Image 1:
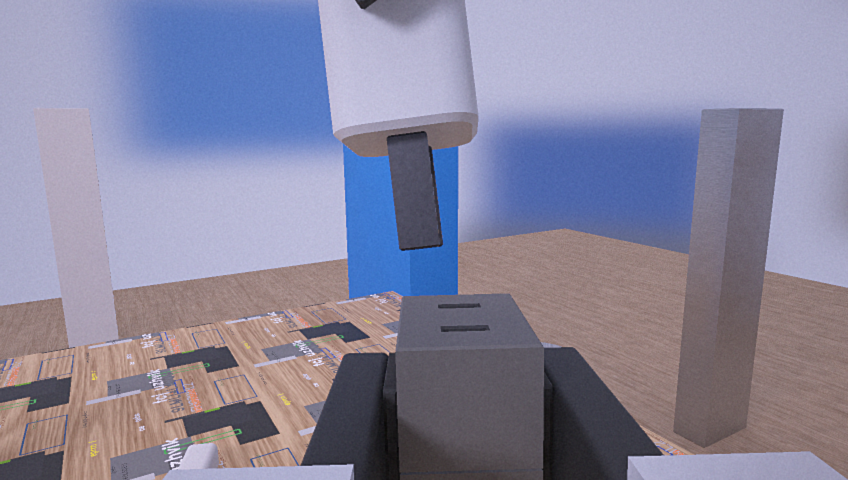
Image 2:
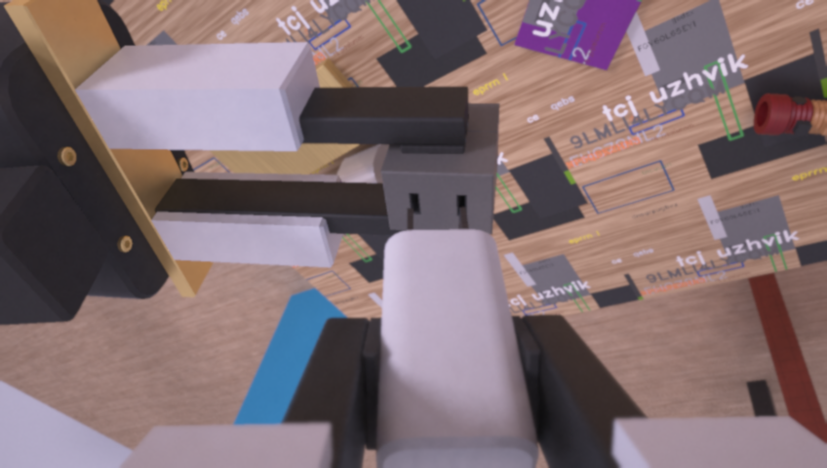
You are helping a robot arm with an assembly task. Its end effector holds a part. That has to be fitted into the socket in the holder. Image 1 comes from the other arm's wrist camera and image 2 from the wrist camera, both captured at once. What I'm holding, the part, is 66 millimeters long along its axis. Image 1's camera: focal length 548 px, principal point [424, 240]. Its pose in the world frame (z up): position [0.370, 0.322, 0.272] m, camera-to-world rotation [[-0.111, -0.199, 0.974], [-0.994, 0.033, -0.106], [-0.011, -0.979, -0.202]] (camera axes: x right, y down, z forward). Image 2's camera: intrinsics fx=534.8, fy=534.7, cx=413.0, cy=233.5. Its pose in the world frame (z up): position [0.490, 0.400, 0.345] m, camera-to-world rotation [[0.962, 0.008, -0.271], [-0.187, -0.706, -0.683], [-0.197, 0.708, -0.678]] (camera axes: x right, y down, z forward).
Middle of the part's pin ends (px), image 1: [423, 248]
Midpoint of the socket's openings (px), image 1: [461, 316]
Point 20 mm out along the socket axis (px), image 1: [460, 198]
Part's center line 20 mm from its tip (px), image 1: [409, 130]
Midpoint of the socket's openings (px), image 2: [438, 204]
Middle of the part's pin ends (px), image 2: [436, 217]
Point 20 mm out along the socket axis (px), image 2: [428, 259]
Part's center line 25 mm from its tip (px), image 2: [441, 289]
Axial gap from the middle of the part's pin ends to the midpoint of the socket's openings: 11.6 mm
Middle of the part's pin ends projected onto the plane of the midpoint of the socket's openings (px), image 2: [441, 187]
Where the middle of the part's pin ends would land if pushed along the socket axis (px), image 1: [424, 315]
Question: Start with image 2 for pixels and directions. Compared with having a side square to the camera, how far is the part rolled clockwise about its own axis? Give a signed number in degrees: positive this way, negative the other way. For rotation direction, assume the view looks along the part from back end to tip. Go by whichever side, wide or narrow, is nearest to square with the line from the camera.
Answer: 5
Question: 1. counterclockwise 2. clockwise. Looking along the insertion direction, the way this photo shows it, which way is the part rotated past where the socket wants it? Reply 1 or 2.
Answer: 2
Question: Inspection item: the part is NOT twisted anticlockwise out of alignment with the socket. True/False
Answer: True
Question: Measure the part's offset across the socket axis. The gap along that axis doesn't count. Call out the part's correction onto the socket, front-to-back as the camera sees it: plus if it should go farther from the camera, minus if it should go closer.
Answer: +6.3 mm
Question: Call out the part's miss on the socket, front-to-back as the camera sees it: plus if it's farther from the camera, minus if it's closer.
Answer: -6.3 mm
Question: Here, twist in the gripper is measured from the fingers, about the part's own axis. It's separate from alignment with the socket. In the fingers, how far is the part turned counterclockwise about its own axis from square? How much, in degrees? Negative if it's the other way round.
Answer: 0
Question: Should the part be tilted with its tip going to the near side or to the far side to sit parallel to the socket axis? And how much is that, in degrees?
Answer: 7 degrees to the near side
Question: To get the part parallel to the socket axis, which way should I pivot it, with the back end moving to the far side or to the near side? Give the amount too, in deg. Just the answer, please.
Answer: 7 degrees to the far side
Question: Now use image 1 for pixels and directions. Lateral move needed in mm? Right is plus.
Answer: 6.3 mm
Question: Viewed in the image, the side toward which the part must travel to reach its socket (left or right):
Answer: Right
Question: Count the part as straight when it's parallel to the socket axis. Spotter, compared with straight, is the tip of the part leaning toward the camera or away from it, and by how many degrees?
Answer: Toward the camera, 10°
